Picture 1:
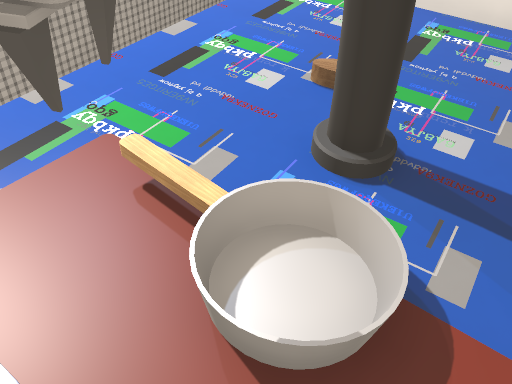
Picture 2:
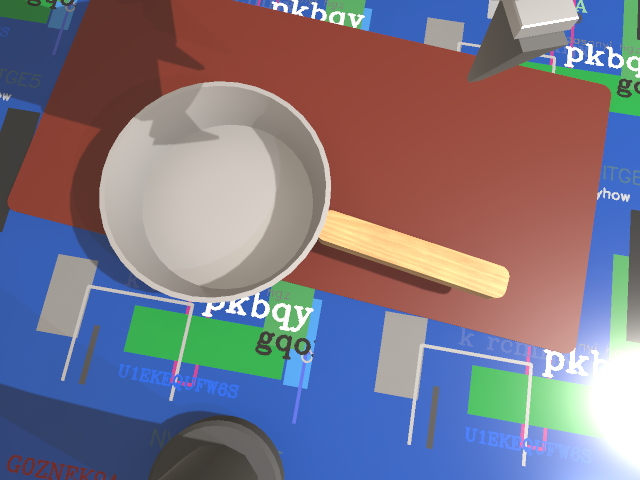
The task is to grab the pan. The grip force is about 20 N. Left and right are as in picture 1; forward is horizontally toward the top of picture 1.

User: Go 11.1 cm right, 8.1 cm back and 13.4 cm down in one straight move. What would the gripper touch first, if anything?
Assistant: Nothing
